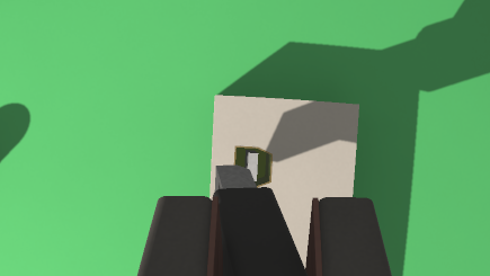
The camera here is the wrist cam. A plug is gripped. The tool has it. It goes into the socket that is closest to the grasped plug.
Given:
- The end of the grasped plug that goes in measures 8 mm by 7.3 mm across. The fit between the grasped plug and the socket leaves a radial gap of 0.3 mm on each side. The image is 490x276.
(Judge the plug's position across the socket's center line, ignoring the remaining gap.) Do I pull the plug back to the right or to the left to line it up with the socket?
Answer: right
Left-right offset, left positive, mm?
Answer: 5.1 mm
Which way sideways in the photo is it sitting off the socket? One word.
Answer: left
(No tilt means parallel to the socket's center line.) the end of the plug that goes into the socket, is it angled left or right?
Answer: left
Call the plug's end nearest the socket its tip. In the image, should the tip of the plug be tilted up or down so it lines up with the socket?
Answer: down
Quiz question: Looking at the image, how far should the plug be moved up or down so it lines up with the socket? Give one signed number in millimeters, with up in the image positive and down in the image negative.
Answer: +2.1 mm
